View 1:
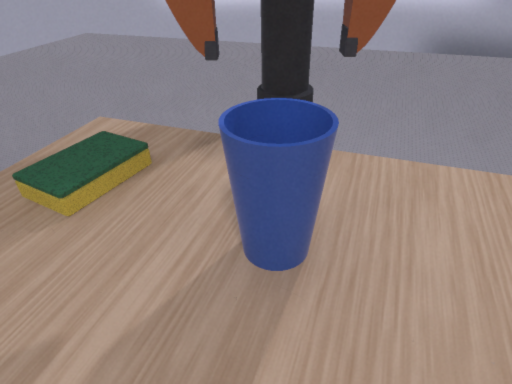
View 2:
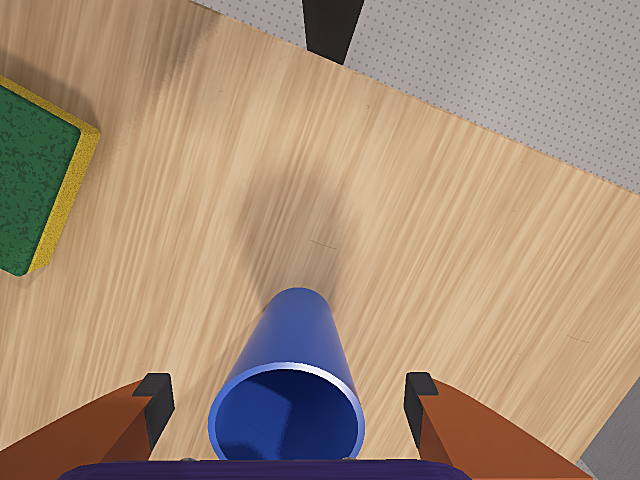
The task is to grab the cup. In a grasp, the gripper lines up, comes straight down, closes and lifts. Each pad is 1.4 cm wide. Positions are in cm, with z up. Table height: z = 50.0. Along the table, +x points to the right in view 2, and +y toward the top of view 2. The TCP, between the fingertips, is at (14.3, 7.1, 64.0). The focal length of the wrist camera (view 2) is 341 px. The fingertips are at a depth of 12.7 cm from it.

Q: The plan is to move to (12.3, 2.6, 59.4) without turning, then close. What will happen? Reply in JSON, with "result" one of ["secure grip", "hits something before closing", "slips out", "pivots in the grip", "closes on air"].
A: {"result": "hits something before closing"}

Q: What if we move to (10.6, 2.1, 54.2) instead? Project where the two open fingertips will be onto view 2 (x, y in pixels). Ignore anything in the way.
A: (185, 354) and (311, 354)

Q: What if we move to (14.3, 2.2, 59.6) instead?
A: (217, 411) and (378, 410)

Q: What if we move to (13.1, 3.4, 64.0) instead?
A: (153, 470) and (368, 468)

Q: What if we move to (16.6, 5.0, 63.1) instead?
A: (245, 420) and (452, 419)

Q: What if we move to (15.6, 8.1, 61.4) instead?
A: (225, 330) and (421, 330)

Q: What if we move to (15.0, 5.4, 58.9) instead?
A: (230, 352) and (392, 351)

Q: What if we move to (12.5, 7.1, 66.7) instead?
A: (77, 456) and (369, 454)
